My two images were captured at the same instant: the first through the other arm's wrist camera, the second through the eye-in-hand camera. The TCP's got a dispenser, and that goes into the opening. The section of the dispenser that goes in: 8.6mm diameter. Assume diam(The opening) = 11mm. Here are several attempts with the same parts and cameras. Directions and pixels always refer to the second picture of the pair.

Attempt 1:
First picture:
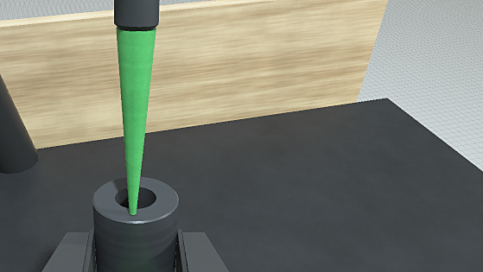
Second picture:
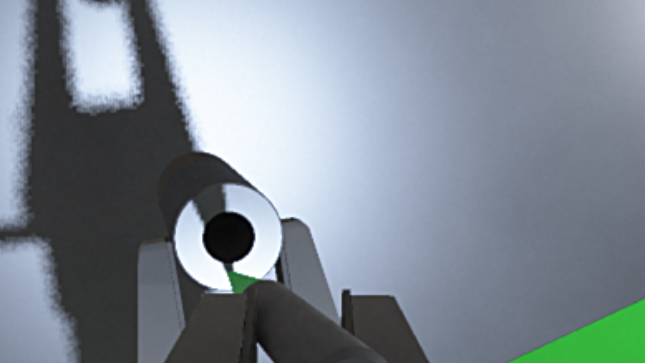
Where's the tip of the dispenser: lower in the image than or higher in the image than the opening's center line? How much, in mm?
8 mm lower

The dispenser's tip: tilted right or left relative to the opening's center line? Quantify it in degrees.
0.5° left

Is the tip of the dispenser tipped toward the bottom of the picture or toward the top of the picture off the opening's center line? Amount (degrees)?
5.2° down
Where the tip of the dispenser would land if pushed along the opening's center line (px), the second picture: (231, 274)

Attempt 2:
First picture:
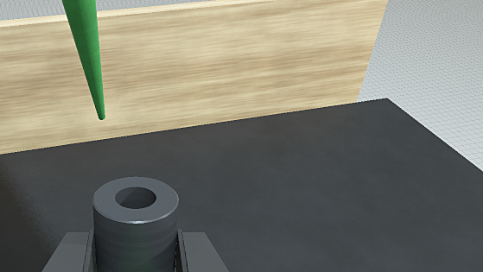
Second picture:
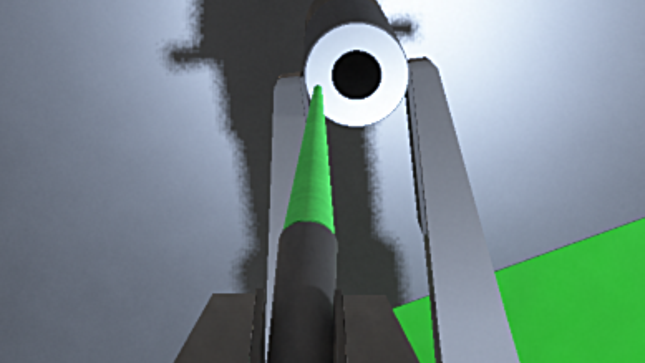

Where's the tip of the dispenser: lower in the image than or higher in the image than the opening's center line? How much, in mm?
2 mm higher

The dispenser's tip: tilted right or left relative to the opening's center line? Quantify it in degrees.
2.7° right

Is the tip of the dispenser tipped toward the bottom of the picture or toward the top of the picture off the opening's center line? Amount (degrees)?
20.7° up
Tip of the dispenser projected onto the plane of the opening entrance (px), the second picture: (317, 67)

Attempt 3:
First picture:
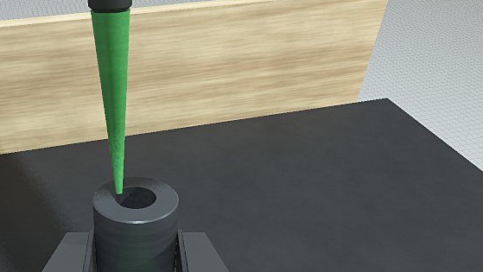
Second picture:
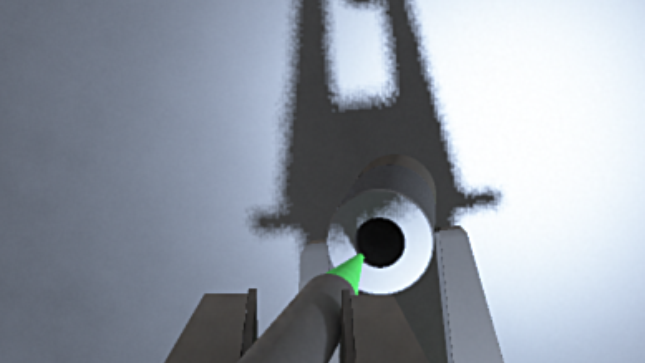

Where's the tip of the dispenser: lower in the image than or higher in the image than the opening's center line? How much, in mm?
3 mm lower

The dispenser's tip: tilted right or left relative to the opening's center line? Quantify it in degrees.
1.7° right

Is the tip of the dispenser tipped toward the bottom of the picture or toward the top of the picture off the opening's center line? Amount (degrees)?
2.6° down
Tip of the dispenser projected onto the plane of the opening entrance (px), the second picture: (360, 254)

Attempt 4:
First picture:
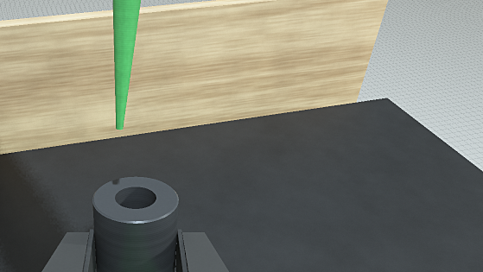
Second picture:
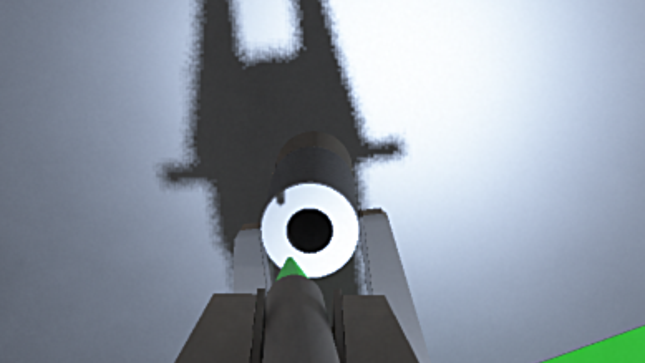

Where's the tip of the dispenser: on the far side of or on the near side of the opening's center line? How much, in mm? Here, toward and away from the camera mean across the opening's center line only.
1 mm to the far side

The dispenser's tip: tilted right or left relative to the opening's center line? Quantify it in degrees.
2.2° left

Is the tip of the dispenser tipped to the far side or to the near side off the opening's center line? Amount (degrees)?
8.2° to the far side
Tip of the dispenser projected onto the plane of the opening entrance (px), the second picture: (293, 235)

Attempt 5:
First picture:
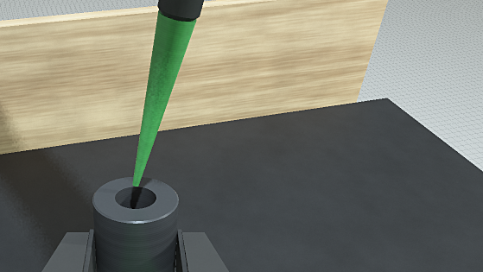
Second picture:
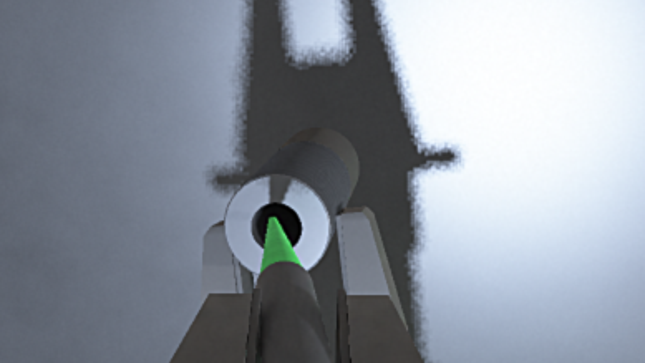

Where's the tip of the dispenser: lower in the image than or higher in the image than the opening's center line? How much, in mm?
2 mm higher

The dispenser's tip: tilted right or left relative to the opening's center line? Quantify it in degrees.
12.0° left

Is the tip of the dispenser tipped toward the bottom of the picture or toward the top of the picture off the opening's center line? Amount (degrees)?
0.7° up
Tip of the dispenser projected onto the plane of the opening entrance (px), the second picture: (275, 218)

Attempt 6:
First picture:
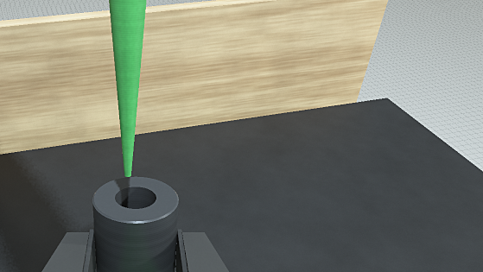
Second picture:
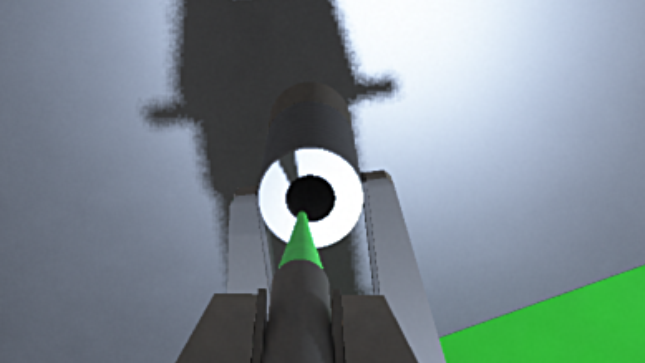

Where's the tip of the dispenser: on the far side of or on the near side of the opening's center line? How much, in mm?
1 mm to the far side

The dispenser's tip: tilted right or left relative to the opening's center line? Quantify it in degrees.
0.0°

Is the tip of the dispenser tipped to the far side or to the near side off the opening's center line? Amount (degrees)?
3.9° to the far side
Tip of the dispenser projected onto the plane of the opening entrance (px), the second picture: (302, 204)
